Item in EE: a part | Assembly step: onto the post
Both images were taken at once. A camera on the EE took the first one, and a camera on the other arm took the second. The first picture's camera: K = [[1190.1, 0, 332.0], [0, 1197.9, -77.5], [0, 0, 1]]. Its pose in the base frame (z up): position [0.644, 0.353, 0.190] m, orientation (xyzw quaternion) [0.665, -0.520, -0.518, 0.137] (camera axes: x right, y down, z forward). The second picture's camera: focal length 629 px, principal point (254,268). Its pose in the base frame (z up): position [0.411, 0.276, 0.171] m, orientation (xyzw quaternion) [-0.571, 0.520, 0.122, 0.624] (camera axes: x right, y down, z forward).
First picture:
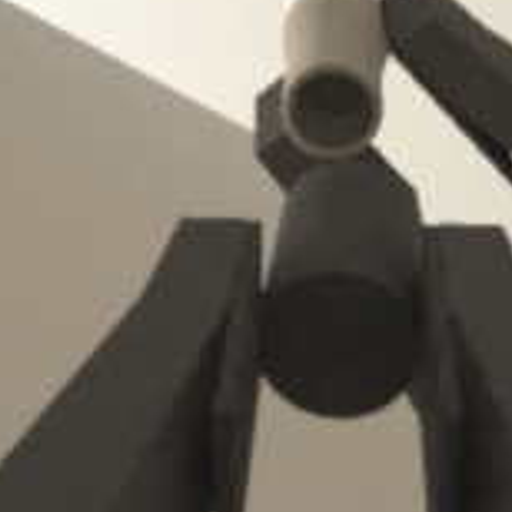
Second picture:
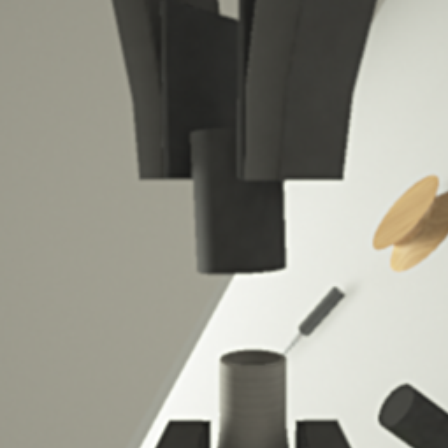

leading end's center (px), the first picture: (350,222)
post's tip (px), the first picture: (332,111)
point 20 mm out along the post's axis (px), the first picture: (329,168)
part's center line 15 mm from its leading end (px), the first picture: (344,279)
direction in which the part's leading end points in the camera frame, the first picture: [0.07, -0.25, 0.97]
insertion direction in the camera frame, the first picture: [0.02, -0.26, 0.97]
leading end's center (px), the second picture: (242,269)
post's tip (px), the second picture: (253,357)
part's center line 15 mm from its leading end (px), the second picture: (239,201)
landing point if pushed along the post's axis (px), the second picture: (242,366)
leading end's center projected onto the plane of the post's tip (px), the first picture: (351,153)
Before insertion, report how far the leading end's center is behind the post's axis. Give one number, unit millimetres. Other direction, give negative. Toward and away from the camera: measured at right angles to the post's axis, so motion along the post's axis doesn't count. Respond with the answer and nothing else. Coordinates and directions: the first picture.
+7.2
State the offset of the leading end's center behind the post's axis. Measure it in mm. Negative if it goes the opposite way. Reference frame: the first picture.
+7.2
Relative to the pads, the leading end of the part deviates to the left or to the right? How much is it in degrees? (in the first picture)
2.9° right
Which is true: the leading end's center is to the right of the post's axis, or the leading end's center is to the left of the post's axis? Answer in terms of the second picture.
left
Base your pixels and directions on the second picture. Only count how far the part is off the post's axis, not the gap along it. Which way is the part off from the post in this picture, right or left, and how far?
Left, 2.4 mm
